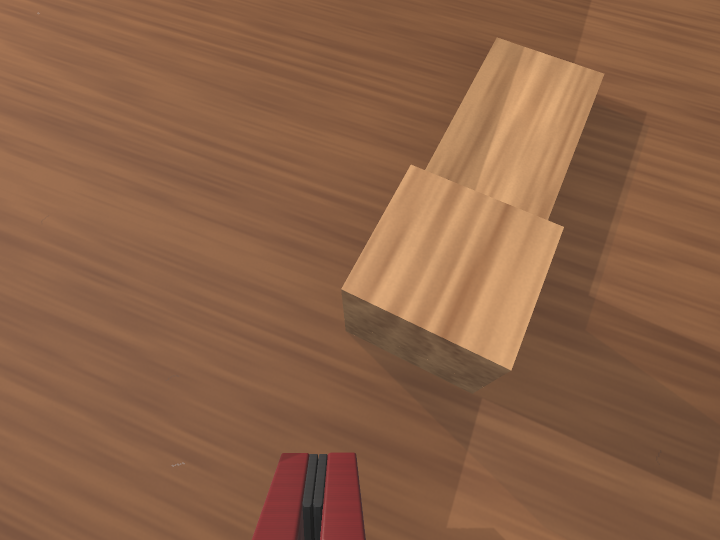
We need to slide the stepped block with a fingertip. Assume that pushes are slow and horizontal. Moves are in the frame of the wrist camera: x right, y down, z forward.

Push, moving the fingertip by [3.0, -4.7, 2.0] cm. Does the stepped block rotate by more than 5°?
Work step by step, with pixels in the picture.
The push goes from [319, 484] to [426, 293].
In the picture, it goes mostly up.
The center of mass is at [473, 218]. Projected to the push's height, it's at [476, 212].
The push's line passes through the center of mass.
Pushing up, through the center of mass, slides it with almost no turn.
Answer: No.
